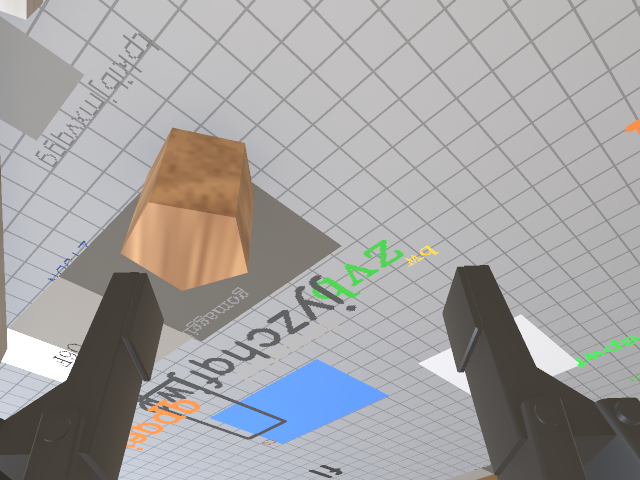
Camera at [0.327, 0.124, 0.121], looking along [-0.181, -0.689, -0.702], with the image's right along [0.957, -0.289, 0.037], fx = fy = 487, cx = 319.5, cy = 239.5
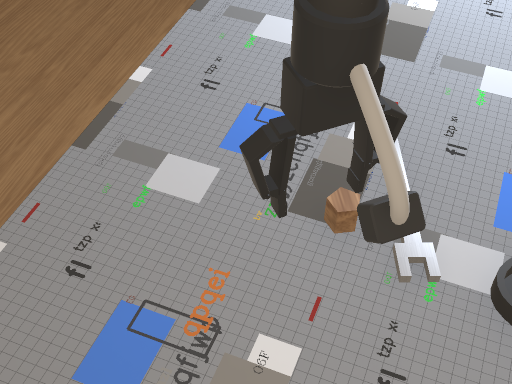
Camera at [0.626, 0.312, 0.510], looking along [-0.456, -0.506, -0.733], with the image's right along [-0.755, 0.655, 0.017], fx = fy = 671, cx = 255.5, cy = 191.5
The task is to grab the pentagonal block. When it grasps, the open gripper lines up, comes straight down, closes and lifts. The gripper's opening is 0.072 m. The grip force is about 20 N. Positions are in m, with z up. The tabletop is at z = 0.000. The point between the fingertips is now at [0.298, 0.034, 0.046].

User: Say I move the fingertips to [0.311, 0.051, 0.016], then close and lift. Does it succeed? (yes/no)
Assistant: no
